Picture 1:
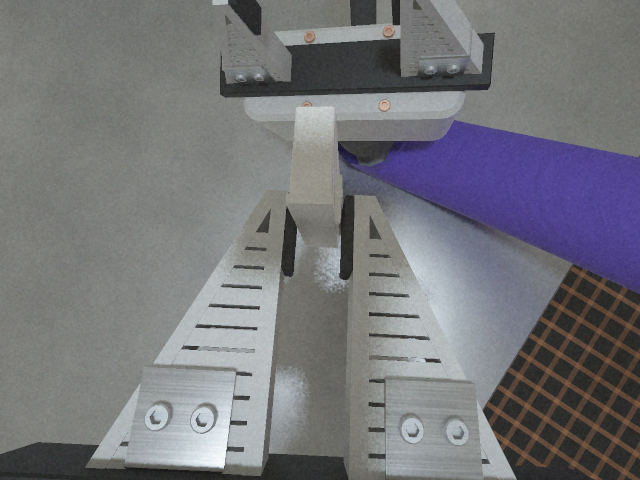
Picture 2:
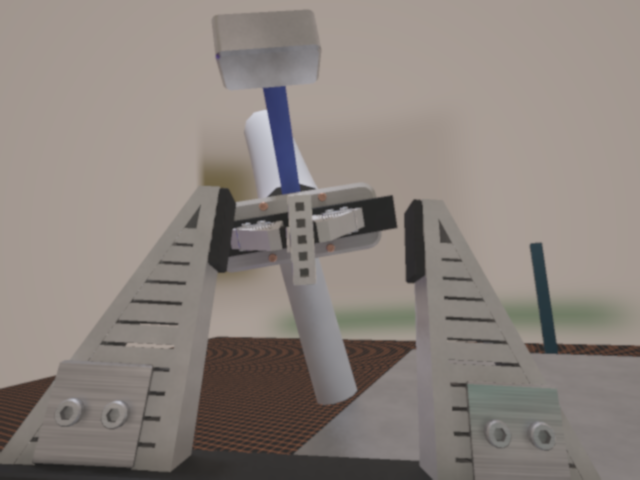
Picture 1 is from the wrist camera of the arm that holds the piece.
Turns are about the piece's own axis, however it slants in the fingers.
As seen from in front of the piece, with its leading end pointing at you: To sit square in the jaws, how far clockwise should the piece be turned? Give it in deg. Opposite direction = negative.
-6
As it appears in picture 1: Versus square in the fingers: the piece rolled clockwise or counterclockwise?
Counterclockwise
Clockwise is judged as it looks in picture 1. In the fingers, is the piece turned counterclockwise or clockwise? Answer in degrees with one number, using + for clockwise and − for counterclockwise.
-6
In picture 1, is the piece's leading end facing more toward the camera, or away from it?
Away
